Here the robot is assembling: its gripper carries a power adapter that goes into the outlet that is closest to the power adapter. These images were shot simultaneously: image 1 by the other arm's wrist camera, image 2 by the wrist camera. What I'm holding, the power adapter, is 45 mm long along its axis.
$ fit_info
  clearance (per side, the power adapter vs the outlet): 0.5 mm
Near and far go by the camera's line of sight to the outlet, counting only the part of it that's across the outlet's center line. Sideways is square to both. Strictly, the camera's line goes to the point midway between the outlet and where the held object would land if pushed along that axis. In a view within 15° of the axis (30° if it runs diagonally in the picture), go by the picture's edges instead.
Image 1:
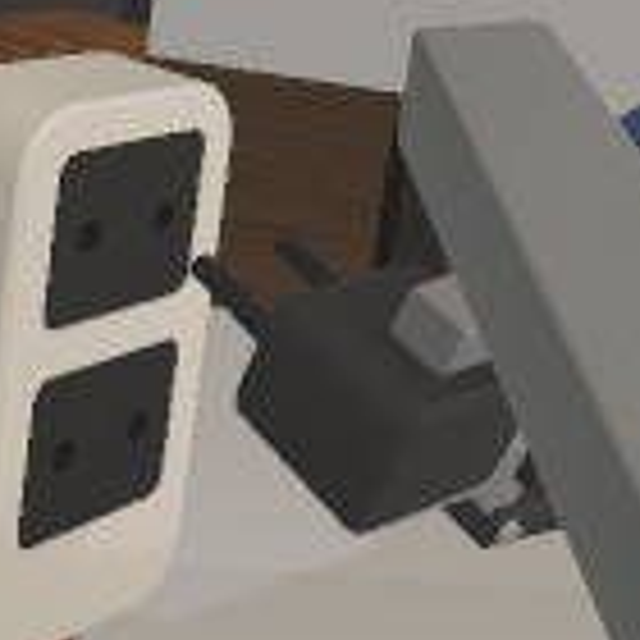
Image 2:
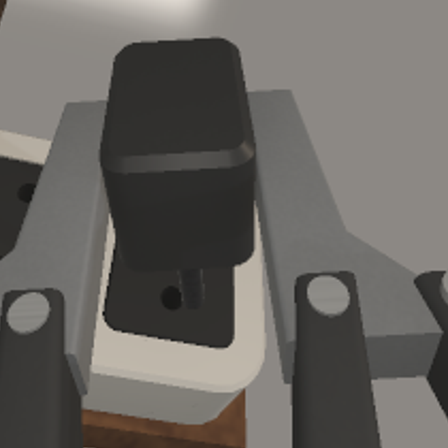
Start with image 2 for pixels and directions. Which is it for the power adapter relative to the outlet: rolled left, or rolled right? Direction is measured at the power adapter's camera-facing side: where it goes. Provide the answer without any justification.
right

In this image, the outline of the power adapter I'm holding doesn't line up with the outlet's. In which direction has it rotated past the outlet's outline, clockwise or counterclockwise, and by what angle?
Counterclockwise, 4°.

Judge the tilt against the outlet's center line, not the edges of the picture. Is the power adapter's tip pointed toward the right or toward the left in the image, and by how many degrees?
Toward the right, 20°

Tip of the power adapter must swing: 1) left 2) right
1
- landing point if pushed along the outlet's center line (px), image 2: (172, 293)
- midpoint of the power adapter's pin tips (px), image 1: (241, 252)
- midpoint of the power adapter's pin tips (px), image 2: (191, 257)
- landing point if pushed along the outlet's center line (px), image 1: (160, 219)
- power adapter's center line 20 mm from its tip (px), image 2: (185, 191)
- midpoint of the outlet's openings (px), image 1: (127, 227)

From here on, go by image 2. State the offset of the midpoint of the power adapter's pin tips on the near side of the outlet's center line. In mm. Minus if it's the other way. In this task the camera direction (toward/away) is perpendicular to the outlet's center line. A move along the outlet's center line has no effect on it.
7.8
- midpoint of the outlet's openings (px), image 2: (175, 258)
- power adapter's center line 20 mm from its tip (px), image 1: (329, 337)
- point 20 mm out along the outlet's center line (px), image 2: (198, 213)
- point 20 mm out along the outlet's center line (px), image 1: (227, 268)
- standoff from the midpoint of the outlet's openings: 16.6 mm
